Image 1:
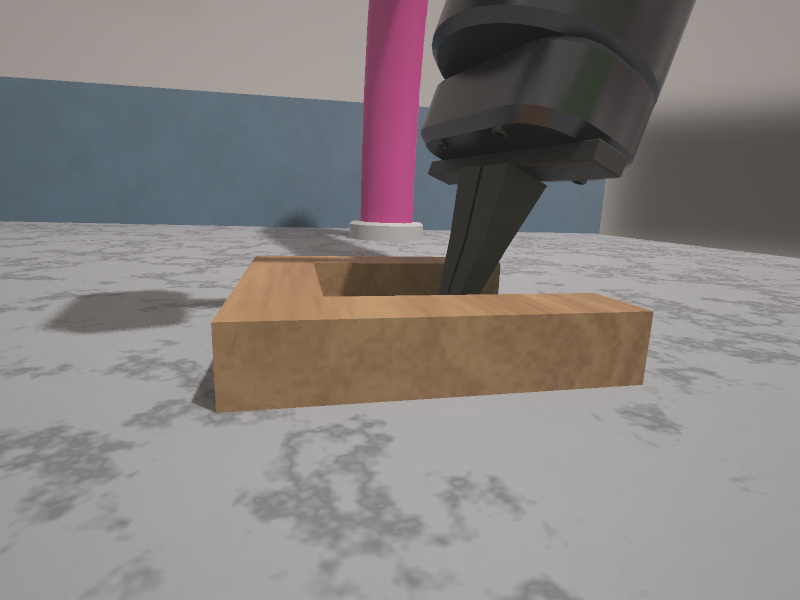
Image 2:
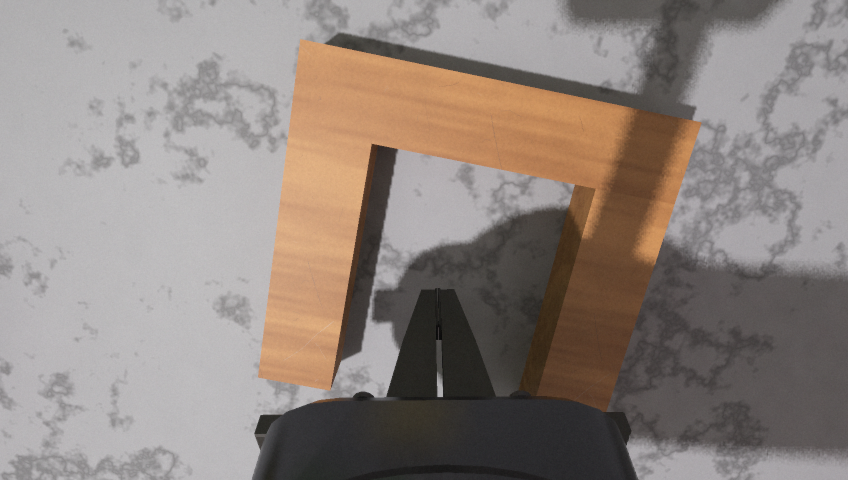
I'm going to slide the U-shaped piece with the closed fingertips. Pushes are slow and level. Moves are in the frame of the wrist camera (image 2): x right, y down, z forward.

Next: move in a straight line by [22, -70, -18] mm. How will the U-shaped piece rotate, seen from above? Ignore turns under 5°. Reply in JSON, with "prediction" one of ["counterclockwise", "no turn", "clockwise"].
{"prediction": "no turn"}
